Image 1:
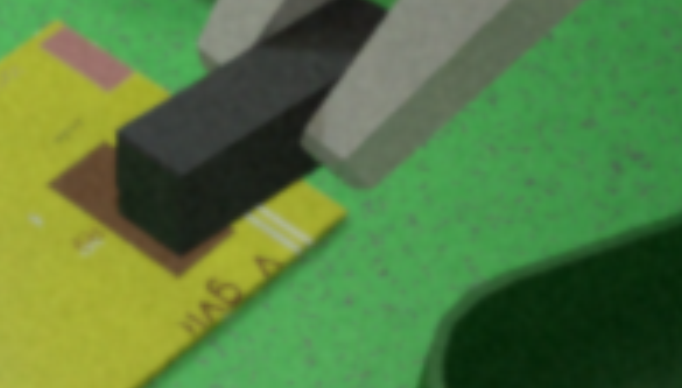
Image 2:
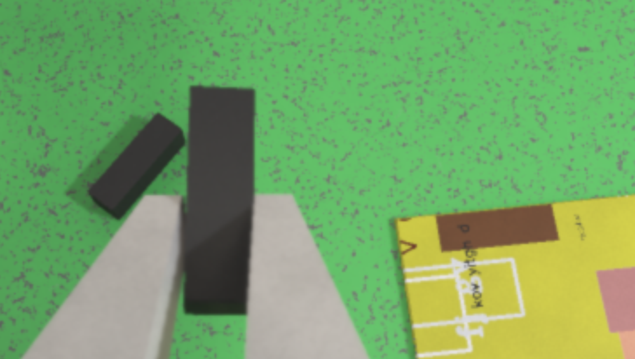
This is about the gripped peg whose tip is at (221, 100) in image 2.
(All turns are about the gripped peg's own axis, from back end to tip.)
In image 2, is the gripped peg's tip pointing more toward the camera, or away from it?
Away
